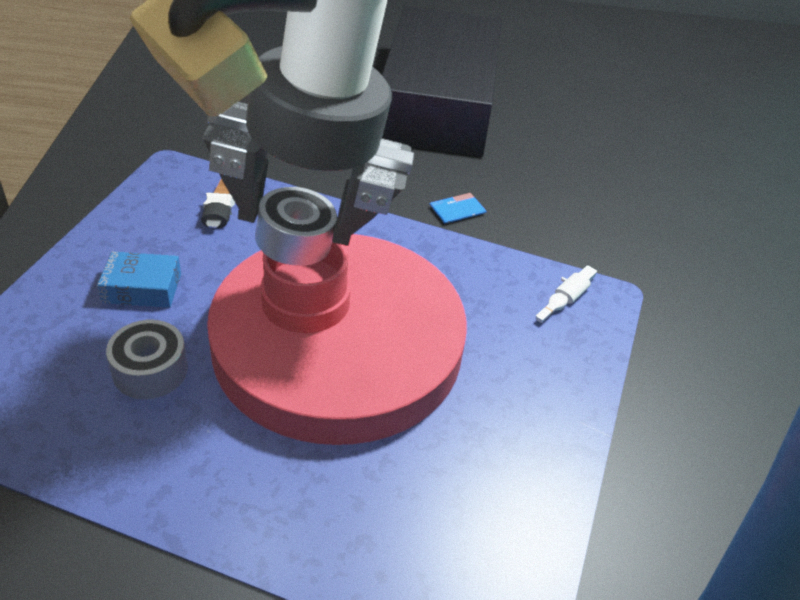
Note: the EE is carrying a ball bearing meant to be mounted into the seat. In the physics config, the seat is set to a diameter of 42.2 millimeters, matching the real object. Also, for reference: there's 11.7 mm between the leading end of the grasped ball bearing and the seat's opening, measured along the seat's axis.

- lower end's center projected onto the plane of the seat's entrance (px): [293, 256]
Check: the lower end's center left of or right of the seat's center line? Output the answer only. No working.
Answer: left
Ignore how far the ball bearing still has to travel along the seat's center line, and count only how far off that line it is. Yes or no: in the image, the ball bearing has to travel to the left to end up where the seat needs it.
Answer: No
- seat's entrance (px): [305, 256]
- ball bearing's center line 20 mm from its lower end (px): [298, 211]
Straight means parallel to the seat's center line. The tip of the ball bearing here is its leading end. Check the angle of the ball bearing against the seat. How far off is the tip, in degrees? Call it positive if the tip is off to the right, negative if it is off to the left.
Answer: -9°
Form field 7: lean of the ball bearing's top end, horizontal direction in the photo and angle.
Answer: Right, 9°
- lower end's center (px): [293, 240]
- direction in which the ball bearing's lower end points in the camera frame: [-0.23, 0.71, 0.67]
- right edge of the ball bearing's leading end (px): [330, 244]
